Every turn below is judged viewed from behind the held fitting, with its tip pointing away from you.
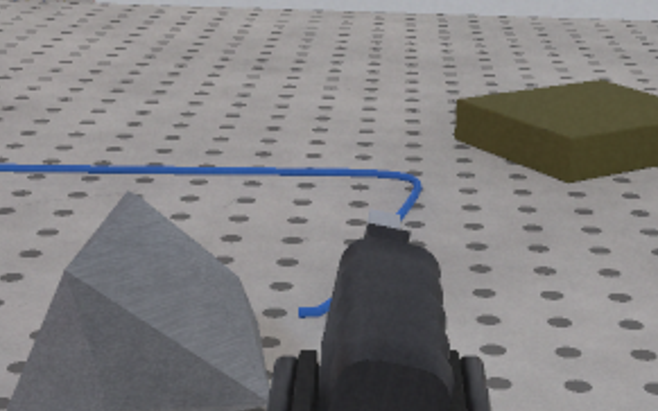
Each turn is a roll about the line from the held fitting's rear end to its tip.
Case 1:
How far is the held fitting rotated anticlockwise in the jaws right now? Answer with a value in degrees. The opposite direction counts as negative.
-12
